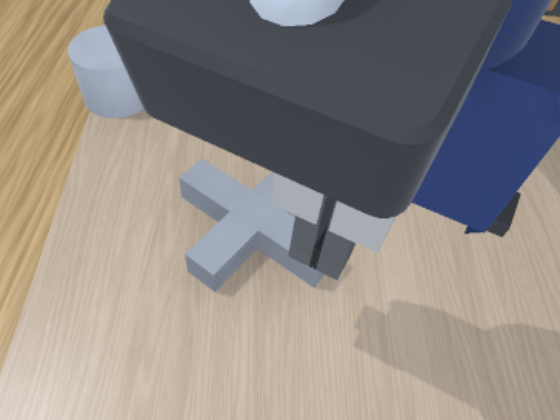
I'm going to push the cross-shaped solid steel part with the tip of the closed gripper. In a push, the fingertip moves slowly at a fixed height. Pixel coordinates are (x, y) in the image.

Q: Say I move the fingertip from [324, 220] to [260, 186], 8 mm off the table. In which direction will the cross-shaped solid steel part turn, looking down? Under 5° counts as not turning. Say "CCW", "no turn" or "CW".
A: CCW

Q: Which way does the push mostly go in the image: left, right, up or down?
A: left
